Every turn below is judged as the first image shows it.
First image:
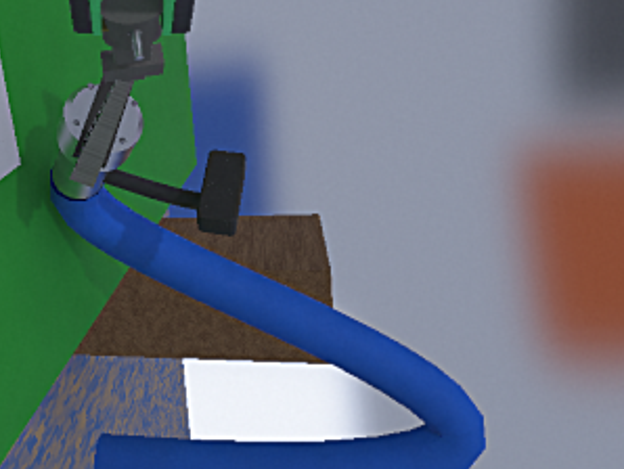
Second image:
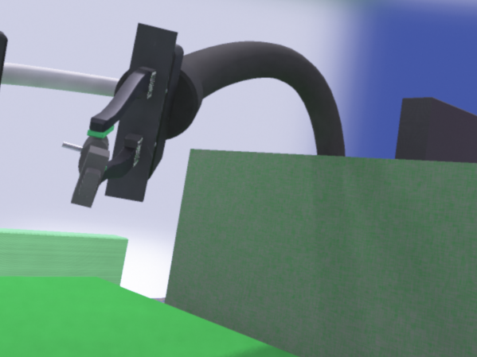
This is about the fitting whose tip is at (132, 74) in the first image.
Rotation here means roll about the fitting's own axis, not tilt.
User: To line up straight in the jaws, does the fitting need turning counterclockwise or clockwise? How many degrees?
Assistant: Clockwise, 8 deg
